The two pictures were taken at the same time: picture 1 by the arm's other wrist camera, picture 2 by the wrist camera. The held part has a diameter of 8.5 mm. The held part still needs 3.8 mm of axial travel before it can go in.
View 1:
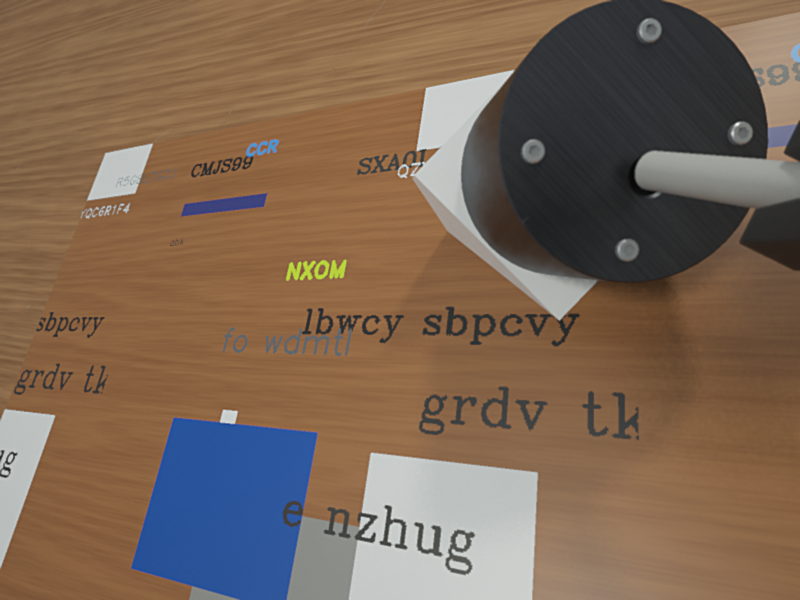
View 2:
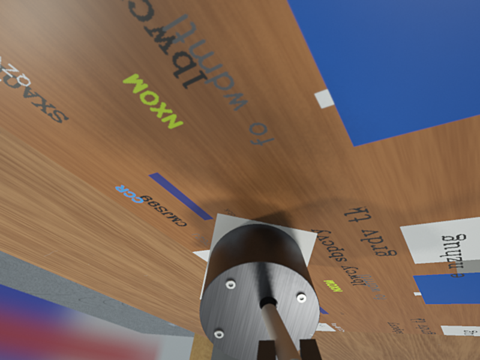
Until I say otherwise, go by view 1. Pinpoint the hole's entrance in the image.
(648, 176)
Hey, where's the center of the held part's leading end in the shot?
(651, 170)
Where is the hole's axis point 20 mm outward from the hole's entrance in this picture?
(704, 161)
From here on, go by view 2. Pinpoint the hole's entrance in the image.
(268, 304)
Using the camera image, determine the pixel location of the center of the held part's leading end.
(269, 312)
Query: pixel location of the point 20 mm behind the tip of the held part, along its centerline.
(277, 330)
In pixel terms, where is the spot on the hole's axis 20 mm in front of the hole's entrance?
(271, 332)
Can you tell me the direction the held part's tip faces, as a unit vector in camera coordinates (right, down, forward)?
[-0.08, 0.00, 1.00]
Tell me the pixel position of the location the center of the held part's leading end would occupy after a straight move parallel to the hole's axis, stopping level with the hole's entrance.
(268, 307)
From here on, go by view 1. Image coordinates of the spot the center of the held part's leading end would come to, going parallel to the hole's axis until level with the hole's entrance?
(642, 173)
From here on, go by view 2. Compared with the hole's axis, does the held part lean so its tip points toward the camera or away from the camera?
away
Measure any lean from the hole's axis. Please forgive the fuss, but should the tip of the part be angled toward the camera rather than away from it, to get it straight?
Yes
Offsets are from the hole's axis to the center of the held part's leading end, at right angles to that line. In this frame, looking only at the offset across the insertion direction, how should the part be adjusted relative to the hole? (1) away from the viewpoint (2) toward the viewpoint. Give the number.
2
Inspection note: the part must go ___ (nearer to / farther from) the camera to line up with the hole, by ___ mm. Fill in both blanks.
Nearer to, 1.7 mm
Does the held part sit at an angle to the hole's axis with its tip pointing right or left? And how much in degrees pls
8 degrees left
